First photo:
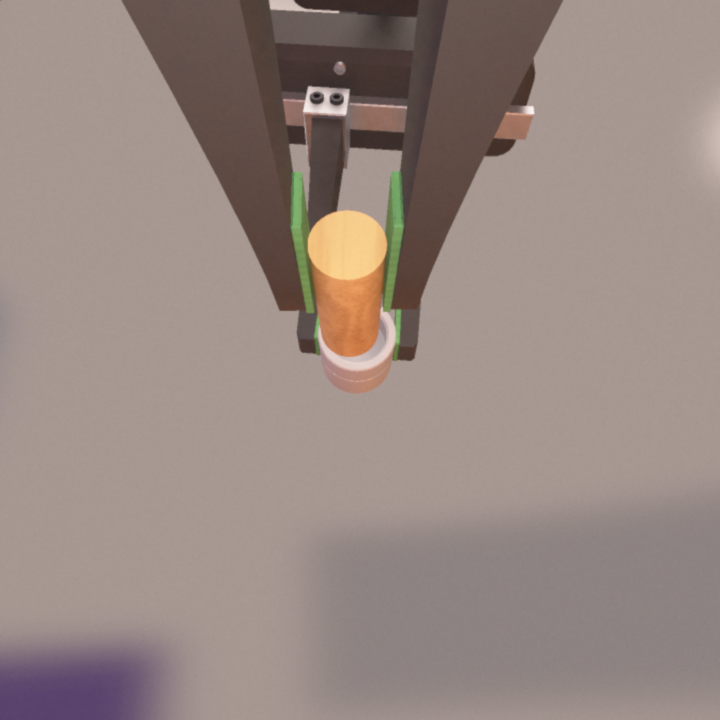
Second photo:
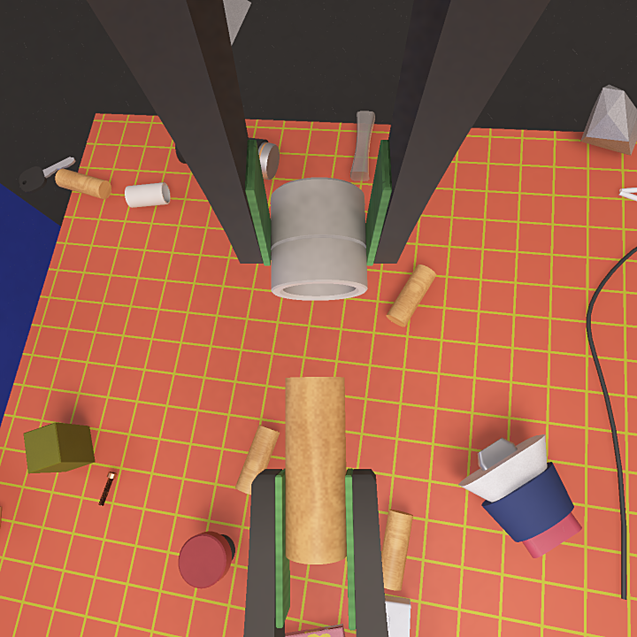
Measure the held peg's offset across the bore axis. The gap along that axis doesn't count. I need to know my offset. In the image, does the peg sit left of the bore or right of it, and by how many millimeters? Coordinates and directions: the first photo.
Left of it, 2 mm

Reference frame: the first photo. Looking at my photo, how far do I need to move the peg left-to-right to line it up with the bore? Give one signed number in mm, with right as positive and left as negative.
+2 mm

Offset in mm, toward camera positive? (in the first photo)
8 mm

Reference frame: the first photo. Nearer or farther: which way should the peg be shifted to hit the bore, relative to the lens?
Farther
